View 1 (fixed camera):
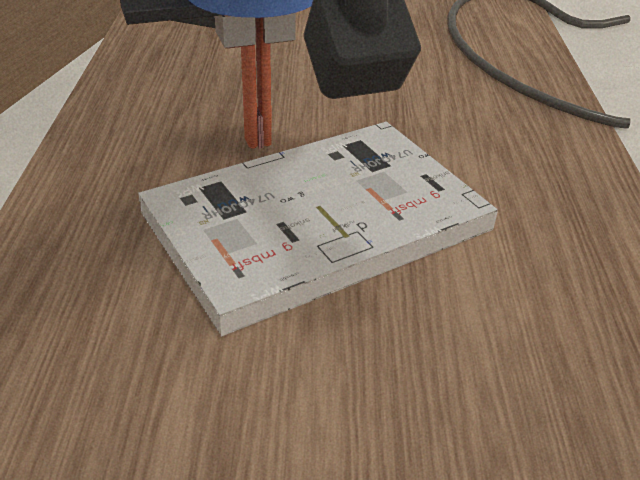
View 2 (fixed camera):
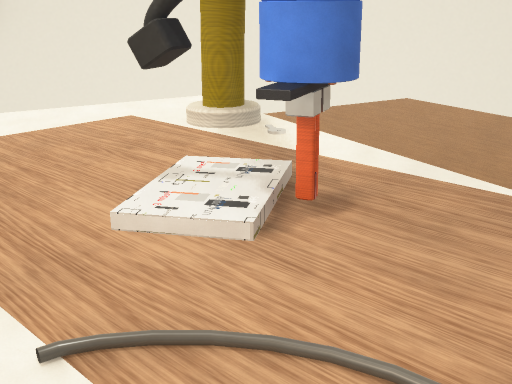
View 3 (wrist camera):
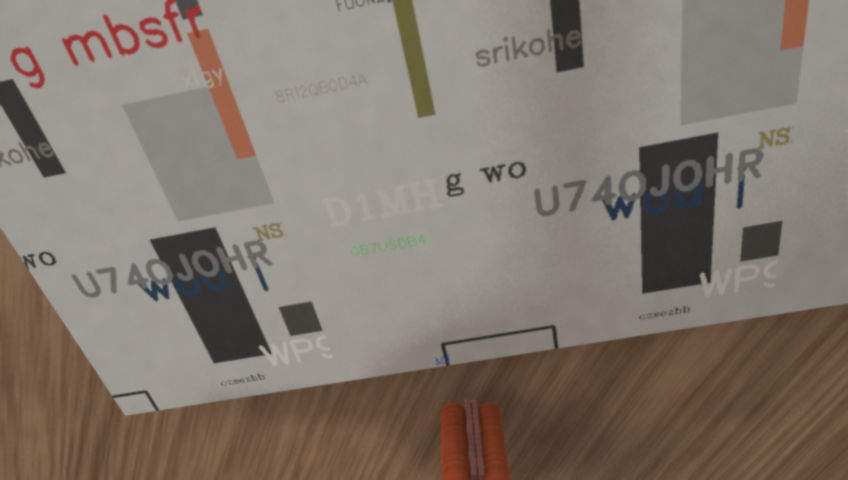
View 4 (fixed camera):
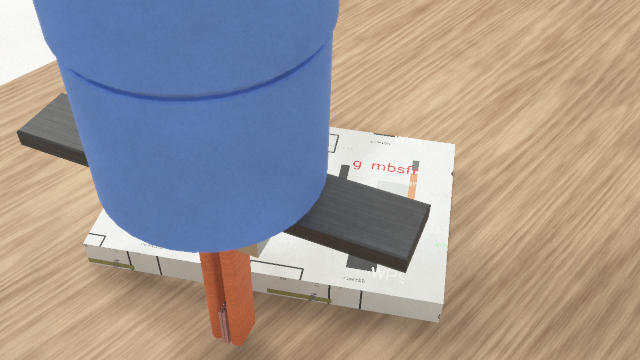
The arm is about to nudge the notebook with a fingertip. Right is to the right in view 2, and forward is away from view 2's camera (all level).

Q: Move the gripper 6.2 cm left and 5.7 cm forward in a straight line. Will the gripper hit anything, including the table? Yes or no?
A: Yes
